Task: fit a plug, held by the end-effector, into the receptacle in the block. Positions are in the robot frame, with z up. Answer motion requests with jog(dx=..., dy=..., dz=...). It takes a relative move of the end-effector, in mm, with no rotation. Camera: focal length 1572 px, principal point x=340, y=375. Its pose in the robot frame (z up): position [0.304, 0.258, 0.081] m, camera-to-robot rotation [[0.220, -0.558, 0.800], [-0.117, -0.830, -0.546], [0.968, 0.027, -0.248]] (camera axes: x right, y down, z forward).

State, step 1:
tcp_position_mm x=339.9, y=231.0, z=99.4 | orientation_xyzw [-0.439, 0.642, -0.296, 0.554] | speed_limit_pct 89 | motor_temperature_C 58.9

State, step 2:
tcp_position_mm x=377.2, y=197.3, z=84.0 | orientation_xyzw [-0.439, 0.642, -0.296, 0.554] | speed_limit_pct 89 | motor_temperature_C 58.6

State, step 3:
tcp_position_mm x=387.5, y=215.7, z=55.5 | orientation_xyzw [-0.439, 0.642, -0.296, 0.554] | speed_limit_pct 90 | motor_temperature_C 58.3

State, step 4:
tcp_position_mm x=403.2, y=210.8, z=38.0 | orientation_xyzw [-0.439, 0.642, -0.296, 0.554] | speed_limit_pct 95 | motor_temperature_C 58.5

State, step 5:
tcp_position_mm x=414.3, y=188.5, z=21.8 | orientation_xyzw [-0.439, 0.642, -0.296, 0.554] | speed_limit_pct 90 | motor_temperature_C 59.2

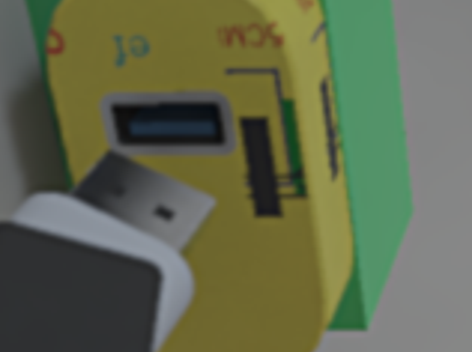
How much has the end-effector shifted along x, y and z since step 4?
x=11.1, y=-22.3, z=-16.2
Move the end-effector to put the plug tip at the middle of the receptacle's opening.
jog(dx=16.2, dy=-0.4, dz=-4.2)
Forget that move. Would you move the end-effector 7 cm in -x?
jog(dx=-70.0, dy=0.0, dz=0.0)
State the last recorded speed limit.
90%
